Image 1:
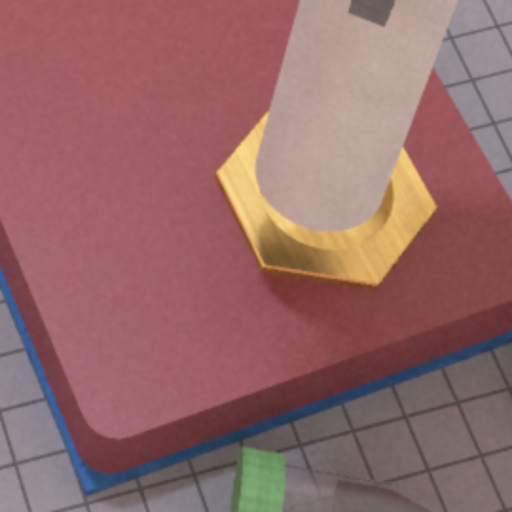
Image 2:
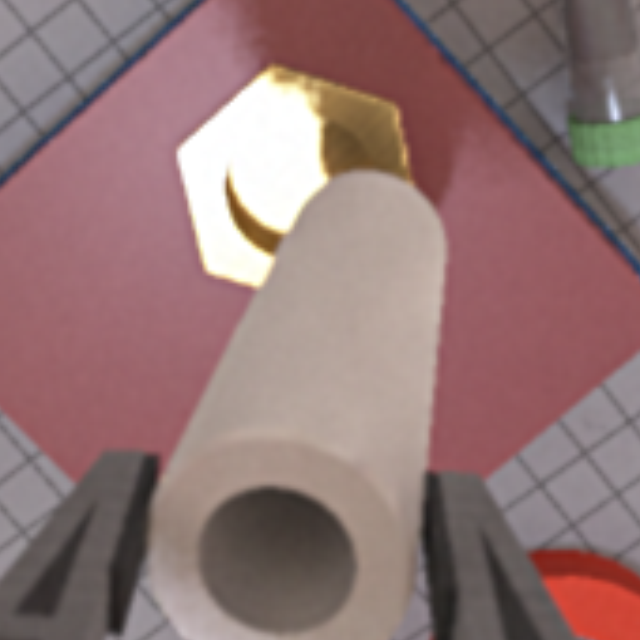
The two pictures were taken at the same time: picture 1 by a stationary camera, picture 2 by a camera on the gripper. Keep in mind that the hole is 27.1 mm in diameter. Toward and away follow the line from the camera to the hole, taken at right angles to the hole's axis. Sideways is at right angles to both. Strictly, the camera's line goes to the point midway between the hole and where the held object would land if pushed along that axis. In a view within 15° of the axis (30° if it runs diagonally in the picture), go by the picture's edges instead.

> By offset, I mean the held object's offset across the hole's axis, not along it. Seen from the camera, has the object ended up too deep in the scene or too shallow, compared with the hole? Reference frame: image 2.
Too deep

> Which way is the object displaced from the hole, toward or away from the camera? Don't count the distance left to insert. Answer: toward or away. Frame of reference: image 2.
away
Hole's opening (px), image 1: [326, 188]

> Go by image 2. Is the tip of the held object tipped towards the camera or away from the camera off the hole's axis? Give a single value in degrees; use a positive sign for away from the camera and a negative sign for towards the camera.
-1
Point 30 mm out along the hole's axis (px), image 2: [293, 243]
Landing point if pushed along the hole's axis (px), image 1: [300, 230]
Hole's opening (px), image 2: [299, 189]
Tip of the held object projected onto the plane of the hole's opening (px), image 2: [363, 201]
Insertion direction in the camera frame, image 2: [0.00, -0.15, 0.99]
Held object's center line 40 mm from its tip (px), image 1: [360, 52]
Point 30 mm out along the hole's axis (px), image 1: [351, 119]

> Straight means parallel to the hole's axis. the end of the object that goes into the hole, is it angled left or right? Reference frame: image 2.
right

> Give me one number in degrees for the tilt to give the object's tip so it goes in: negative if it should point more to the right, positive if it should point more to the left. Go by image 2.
+7°
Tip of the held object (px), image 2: [366, 247]
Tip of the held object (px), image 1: [319, 175]
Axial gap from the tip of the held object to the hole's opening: 25 mm
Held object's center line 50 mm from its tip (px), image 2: [325, 392]

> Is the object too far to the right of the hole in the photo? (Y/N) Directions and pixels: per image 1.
N
